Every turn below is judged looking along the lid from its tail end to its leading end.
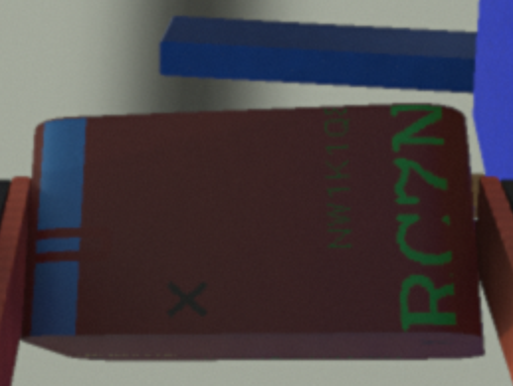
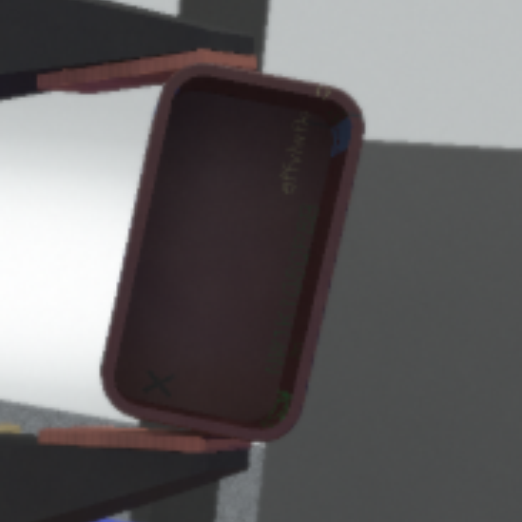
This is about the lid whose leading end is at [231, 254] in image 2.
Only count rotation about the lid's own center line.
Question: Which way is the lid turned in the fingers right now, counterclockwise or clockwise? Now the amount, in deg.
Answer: counterclockwise, 12°
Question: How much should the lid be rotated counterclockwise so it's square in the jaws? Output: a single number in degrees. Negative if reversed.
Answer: -12
